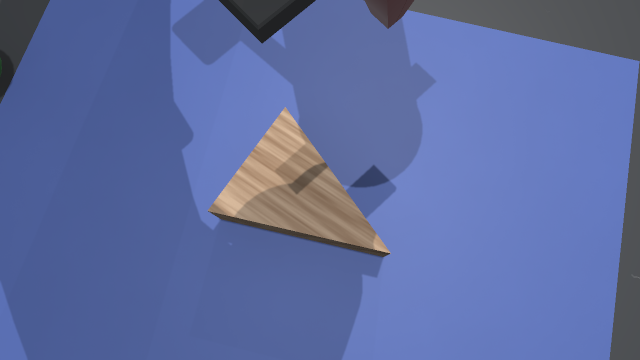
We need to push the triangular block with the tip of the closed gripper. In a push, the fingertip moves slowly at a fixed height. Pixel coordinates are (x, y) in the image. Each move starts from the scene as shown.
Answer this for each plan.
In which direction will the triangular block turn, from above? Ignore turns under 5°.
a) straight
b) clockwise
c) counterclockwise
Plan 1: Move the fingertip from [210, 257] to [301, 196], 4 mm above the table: b
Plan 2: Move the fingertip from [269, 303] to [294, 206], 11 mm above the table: a
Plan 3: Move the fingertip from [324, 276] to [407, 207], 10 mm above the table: c
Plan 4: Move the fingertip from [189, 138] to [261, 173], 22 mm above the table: a
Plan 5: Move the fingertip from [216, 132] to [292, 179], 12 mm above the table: b
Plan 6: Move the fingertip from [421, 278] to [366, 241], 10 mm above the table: a
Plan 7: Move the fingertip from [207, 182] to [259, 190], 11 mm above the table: a
